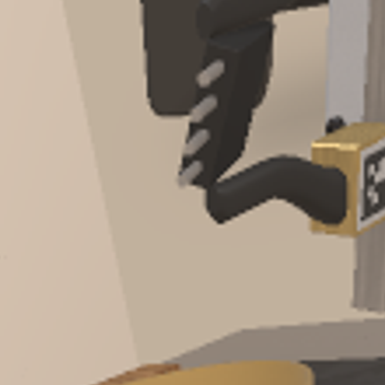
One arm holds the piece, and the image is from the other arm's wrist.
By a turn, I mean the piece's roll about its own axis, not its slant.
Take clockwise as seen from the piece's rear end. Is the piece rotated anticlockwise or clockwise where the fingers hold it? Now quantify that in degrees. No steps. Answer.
Anticlockwise, 18°
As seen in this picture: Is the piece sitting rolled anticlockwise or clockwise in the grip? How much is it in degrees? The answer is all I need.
Clockwise, 18°
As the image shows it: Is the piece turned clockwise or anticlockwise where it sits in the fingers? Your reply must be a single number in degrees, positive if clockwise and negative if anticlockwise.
18
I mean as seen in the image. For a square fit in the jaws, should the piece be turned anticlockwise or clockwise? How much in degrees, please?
Anticlockwise, 18°
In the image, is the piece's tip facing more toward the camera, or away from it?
Toward
